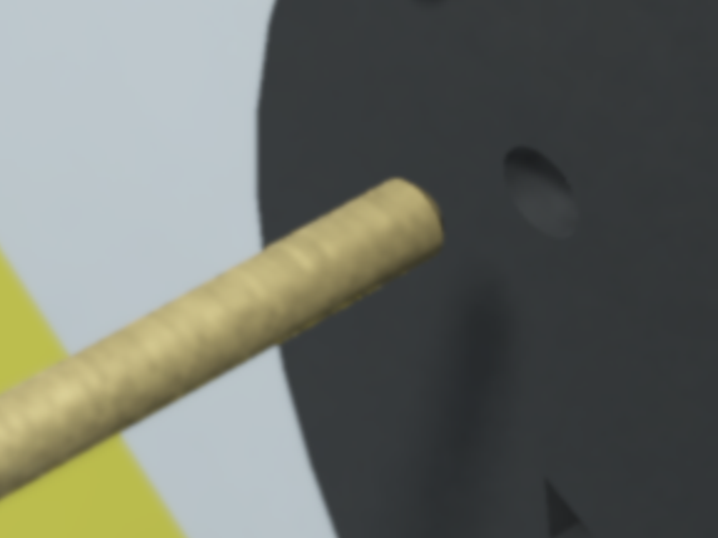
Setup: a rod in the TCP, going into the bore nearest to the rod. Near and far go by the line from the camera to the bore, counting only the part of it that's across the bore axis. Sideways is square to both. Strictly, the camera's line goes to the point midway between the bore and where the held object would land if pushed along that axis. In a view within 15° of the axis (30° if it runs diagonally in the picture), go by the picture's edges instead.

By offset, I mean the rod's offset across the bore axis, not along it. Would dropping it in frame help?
Yes
